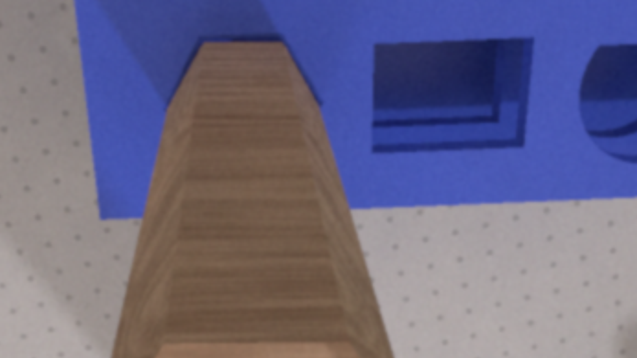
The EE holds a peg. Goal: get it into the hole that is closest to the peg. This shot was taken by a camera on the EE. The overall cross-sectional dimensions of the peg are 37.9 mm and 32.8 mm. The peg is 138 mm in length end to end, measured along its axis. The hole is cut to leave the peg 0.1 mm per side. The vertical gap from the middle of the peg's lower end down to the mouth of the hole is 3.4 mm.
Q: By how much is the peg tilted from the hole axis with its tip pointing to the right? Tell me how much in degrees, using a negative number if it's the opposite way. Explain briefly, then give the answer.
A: Tip at (243, 108)
50 mm back along its center line: (246, 181)
If it were straight, that would be at (245, 172)
The difference has a component of 0.7 px to the right
At about 5.05 px/mm, that's 0.7 / 5.05 = 0.1 mm
Its tail end leans asin(0.1 / 50) = 0° that way
=> 0
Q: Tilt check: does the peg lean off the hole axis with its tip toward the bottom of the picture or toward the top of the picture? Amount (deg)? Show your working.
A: Tip at (243, 108)
50 mm back along its center line: (246, 181)
If it were straight, that would be at (245, 172)
The difference has a component of 9.5 px toward the bottom of the picture
At about 4.82 px/mm, that's 9.5 / 4.82 = 2.0 mm
Its tail end leans asin(2.0 / 50) = 2° that way, so its tip points toward the top of the picture
=> 2° up
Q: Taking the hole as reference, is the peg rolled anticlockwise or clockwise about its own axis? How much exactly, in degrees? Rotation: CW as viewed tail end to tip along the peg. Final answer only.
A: 2° clockwise
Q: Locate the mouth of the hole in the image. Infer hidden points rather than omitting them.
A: (243, 105)
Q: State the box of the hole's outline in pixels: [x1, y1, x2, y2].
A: [171, 37, 314, 169]
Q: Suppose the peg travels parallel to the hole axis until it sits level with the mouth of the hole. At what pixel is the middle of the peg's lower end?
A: (243, 105)
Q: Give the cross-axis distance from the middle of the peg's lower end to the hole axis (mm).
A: 0.0
